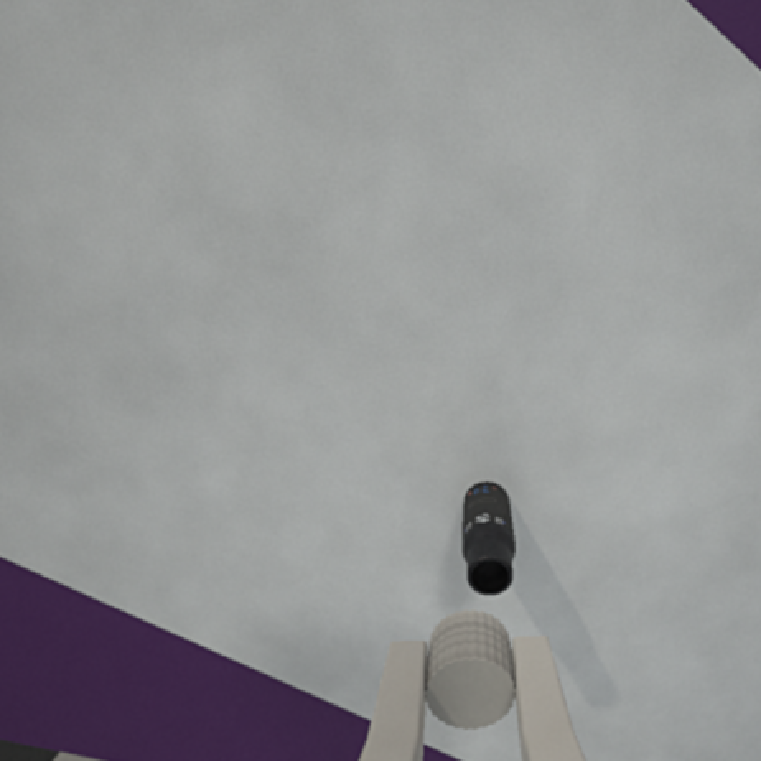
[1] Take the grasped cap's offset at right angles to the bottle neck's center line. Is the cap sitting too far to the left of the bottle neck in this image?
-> Yes
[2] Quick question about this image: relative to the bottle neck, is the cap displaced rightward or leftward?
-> It's displaced leftward.
